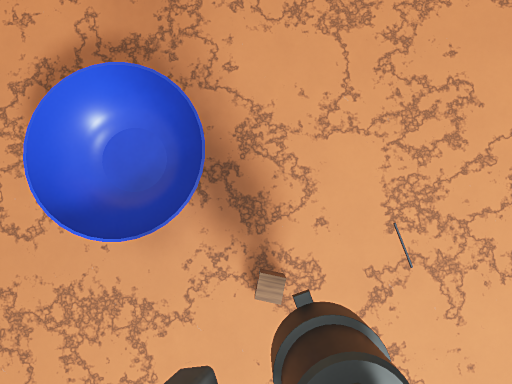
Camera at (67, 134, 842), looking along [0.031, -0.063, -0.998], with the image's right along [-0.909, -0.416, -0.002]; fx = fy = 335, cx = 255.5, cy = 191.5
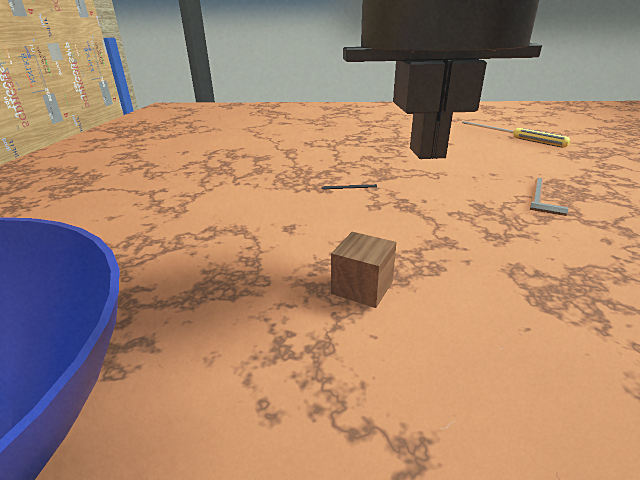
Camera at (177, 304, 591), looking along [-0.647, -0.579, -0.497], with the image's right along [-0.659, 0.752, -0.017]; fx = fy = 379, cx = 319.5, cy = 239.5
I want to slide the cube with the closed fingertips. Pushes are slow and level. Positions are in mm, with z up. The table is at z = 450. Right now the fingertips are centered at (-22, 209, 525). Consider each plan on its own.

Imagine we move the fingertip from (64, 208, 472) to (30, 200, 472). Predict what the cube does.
It slides along with almost no turn.

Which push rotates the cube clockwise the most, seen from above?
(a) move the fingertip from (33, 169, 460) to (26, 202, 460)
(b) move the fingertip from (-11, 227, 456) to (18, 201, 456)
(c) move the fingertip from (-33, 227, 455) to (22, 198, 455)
(c)

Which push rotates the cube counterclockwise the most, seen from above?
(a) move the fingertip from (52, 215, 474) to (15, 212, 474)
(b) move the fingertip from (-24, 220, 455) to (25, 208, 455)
(a)
